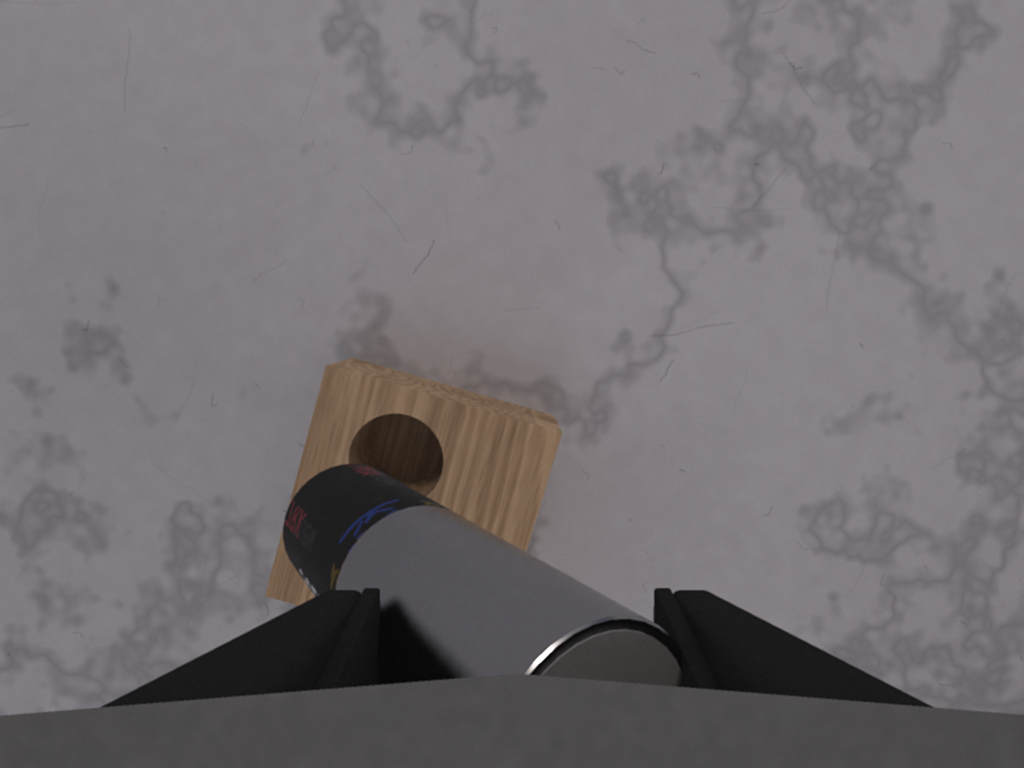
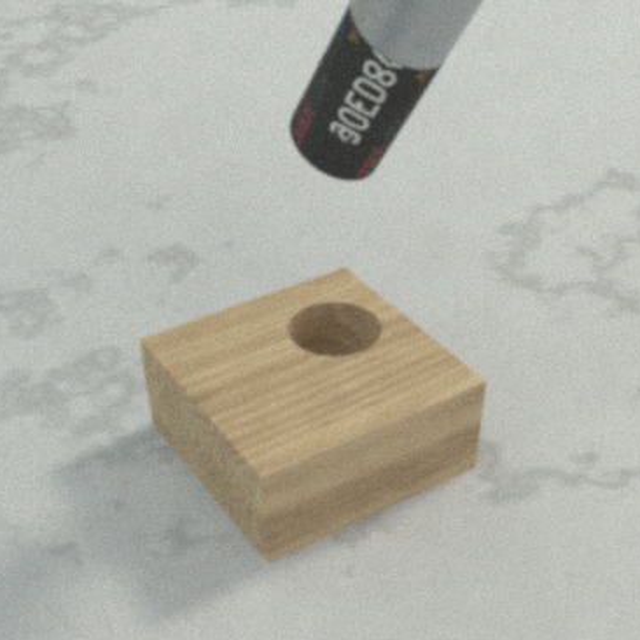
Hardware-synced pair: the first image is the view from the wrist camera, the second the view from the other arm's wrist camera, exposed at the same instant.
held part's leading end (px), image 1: (346, 524)
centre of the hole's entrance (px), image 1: (395, 460)
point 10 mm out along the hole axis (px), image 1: (388, 470)
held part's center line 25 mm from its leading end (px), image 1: (397, 570)
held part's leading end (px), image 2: (334, 142)
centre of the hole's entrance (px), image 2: (334, 328)
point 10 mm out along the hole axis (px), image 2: (334, 293)
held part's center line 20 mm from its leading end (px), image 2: (374, 72)
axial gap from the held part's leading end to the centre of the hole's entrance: 47 mm
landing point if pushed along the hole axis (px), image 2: (334, 328)
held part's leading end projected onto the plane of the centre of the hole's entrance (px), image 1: (395, 460)
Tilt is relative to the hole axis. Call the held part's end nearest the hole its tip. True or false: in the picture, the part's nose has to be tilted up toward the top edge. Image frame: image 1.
True
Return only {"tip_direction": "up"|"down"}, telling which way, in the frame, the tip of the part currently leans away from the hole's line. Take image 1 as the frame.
{"tip_direction": "down"}
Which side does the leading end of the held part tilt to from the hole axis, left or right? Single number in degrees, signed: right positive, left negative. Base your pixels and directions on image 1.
-30
